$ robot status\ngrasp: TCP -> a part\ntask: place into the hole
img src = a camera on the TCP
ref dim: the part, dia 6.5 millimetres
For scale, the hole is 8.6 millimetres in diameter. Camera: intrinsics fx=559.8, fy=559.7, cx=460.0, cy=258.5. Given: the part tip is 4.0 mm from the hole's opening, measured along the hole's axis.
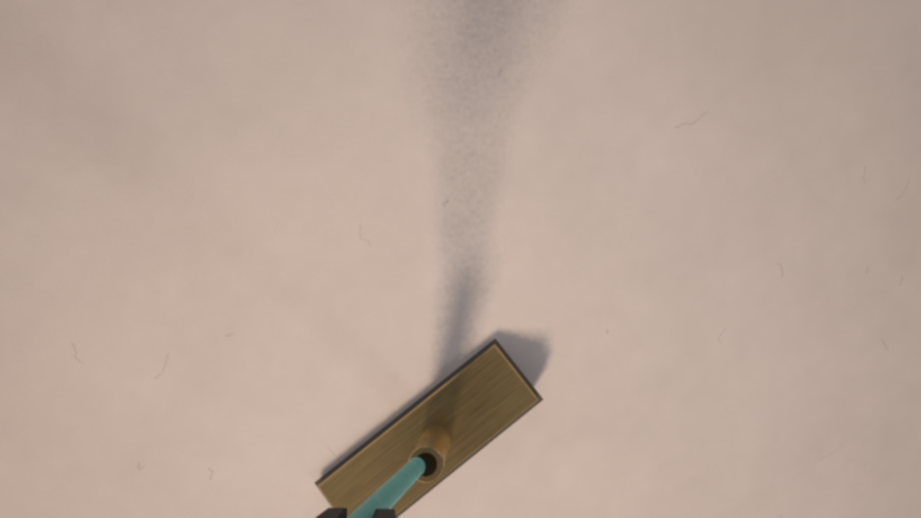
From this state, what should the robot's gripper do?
Swing the part's tail end 7.2° to the right, pivoting on its tip. Shift the part 2.8 mm to the right. Then push it straight in.
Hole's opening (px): (425, 464)
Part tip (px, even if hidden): (416, 466)
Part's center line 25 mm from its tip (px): (398, 484)
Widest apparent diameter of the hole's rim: 24 px
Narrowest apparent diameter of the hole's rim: 23 px
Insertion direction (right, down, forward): [0.04, 0.12, 0.99]
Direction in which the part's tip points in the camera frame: [0.17, 0.12, 0.98]
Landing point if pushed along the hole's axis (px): (418, 463)
